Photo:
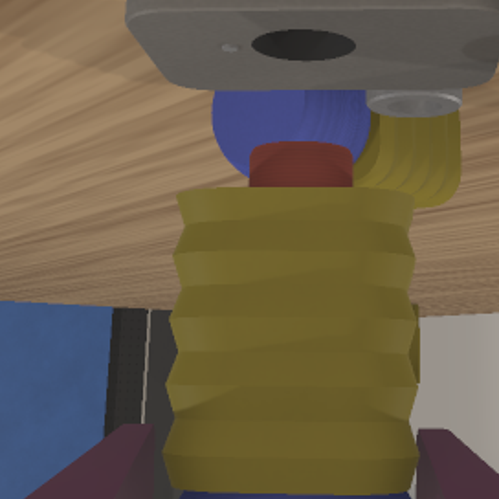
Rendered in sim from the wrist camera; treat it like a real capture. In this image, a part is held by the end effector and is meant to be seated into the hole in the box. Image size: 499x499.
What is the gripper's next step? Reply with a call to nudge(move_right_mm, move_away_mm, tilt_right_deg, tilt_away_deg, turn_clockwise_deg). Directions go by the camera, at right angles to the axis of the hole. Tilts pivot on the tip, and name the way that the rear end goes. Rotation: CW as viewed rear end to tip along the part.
nudge(0.0, 0.2, 0, 0, 0)
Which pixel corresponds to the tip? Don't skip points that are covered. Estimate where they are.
(301, 151)
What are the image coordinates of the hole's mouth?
(303, 45)
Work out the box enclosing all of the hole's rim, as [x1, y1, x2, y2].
[251, 29, 355, 60]
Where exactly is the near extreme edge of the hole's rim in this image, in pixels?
(303, 29)
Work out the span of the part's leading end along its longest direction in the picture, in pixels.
98 px
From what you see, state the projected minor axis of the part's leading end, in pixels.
20 px
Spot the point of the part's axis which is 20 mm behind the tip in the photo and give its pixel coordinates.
(298, 319)
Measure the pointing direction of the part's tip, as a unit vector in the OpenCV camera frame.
[0.01, -0.95, 0.32]
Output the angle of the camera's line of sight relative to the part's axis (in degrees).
78.2°
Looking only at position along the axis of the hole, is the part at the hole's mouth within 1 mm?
No
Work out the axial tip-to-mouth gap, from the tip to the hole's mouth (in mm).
13.7 mm
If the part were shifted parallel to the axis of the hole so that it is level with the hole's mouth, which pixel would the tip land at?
(303, 45)
